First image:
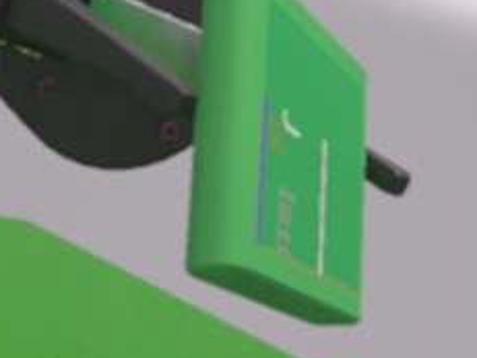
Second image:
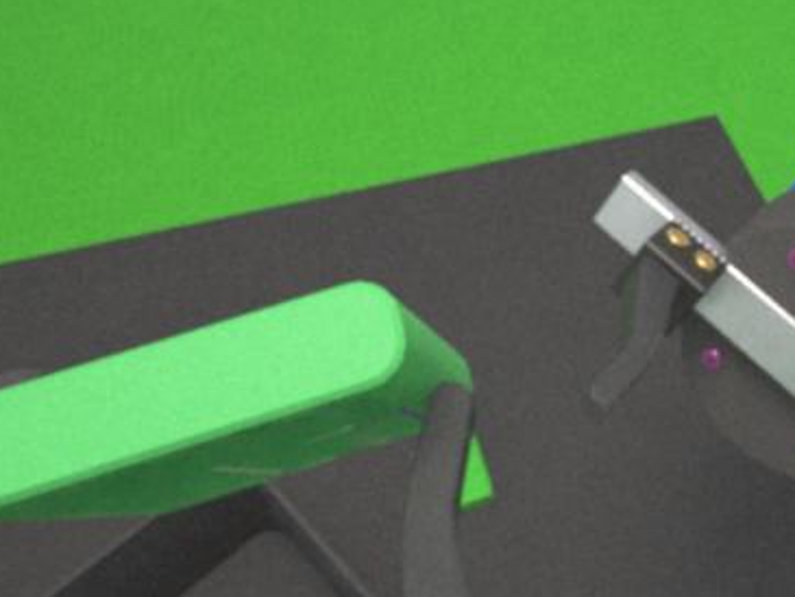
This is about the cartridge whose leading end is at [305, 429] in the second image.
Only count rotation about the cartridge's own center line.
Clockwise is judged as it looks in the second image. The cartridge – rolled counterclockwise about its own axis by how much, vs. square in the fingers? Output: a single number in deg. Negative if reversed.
19
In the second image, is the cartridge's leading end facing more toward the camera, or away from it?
away
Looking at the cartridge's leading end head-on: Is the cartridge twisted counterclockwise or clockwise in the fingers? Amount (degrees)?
clockwise, 19°
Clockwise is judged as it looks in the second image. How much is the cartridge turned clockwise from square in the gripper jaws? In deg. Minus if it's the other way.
-19
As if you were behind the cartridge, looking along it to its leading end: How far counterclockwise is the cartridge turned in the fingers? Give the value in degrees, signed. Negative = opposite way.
19
